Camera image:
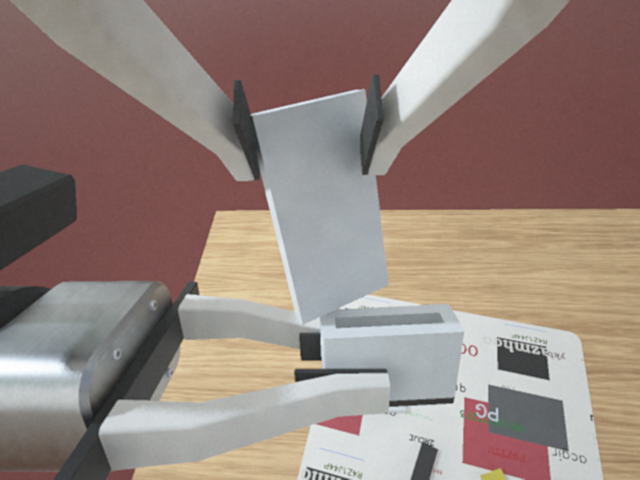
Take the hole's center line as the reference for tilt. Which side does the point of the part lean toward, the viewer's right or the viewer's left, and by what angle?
The viewer's right, 8°

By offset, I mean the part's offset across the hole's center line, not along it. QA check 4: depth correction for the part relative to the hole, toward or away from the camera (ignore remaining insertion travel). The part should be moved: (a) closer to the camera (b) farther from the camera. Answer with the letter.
a

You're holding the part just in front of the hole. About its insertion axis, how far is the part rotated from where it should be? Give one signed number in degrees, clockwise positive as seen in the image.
-26°

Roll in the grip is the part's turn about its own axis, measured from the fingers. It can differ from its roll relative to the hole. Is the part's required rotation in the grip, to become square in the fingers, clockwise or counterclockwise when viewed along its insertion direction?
Clockwise

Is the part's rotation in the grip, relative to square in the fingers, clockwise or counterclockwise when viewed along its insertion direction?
Counterclockwise

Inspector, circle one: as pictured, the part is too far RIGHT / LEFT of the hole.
Left
